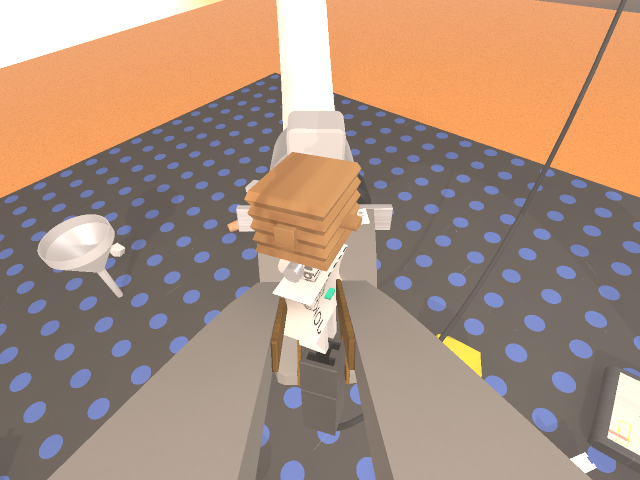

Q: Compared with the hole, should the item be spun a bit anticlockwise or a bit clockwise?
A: anticlockwise

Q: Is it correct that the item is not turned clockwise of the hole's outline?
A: No

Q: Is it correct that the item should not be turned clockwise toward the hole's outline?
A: Yes

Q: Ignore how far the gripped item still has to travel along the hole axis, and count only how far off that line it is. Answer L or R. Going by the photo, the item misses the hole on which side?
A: L

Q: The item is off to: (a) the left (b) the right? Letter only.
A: a

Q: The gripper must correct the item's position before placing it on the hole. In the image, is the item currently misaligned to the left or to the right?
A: To the left

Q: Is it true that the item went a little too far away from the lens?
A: No

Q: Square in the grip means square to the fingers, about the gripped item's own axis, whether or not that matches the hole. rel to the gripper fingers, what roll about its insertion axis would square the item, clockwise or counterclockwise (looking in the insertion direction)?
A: counterclockwise

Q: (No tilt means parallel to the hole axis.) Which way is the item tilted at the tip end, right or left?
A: Right
